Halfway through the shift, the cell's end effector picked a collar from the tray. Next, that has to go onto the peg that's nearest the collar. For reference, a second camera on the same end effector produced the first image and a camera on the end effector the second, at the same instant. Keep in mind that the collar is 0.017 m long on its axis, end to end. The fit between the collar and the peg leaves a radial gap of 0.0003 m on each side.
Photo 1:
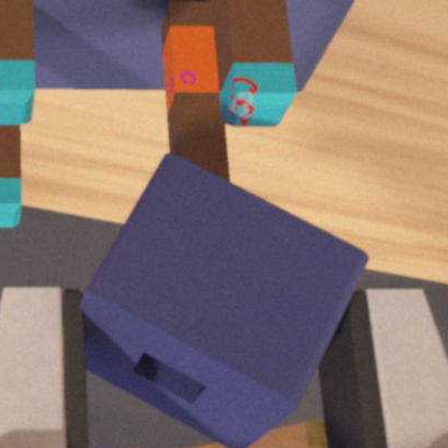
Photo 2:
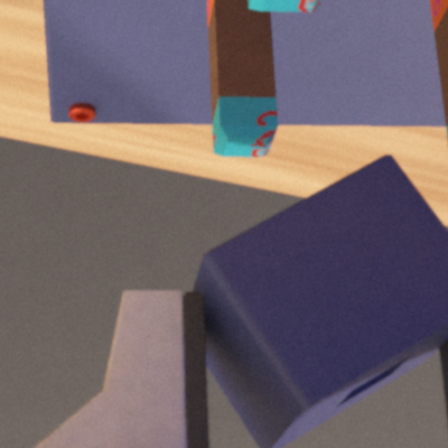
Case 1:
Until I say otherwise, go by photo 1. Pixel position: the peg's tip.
[259, 116]
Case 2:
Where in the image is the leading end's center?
[240, 244]
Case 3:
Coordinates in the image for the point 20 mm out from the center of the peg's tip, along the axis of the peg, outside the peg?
[277, 291]
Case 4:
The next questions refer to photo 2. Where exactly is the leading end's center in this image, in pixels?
[278, 245]
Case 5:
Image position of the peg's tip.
[245, 147]
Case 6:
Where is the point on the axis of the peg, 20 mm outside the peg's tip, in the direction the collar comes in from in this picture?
[254, 316]
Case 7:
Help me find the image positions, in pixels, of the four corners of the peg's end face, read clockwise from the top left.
[228, 137], [268, 138], [261, 157], [223, 156]
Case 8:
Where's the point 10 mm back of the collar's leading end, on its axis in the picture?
[332, 324]
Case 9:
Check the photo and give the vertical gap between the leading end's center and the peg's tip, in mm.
13.4 mm
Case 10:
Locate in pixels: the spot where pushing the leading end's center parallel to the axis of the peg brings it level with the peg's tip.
[271, 132]
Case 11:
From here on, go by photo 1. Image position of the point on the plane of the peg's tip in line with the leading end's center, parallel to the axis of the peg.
[229, 132]
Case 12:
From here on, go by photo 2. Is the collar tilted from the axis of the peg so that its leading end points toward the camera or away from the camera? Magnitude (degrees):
Toward, 6 degrees
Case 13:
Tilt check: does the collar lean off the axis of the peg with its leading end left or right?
Left
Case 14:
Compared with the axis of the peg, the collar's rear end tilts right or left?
Right
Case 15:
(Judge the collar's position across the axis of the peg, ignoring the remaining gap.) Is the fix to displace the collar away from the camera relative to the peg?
Yes
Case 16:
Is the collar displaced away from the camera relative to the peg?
No
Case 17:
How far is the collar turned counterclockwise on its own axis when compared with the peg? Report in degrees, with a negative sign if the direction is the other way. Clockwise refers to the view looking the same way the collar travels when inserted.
0
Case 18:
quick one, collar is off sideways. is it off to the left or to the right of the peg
to the right
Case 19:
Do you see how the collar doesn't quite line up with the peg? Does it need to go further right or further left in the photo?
It needs to go further left.
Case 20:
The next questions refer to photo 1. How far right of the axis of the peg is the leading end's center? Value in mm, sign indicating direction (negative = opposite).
-3.3
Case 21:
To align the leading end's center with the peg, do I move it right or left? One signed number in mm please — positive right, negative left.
3.3
